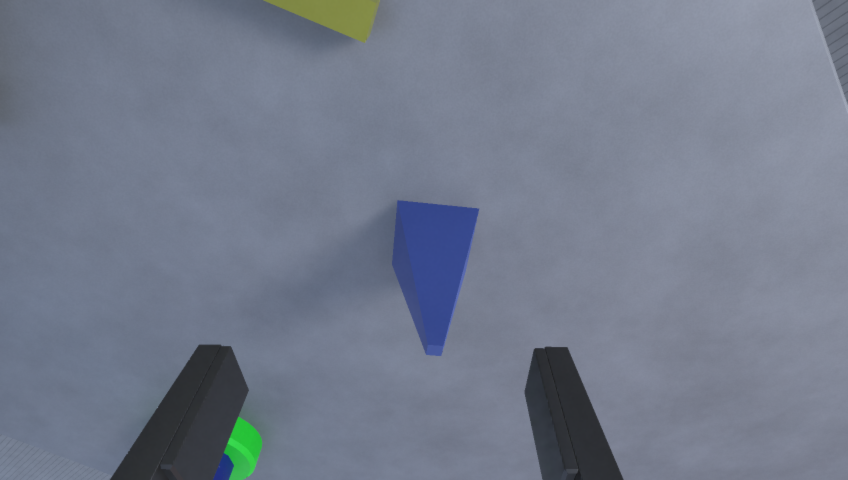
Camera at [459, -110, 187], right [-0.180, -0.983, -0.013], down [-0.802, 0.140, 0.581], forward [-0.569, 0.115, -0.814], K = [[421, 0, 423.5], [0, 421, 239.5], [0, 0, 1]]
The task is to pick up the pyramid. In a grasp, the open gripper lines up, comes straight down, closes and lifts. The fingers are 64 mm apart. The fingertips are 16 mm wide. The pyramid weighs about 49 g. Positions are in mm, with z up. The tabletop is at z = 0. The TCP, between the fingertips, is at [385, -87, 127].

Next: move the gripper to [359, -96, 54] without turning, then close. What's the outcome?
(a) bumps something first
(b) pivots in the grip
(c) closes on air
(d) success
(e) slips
c
